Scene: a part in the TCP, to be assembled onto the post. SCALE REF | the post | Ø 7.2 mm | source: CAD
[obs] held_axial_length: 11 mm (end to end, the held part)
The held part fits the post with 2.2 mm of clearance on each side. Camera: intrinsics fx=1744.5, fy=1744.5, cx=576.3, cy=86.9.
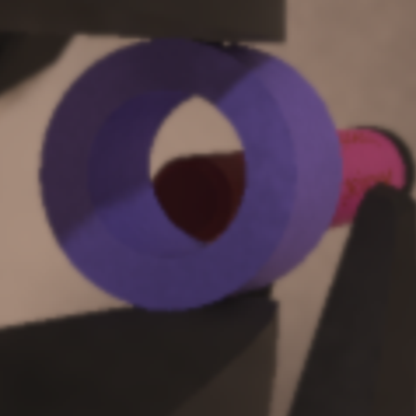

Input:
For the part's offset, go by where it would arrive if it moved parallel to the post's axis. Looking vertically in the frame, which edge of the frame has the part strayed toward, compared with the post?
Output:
The top edge
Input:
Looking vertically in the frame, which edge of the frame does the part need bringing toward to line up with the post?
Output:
The bottom edge
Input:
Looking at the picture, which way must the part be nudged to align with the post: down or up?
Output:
Down
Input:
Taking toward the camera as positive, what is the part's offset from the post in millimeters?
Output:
6 mm
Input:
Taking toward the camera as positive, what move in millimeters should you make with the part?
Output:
-6 mm
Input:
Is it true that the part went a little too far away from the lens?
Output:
No
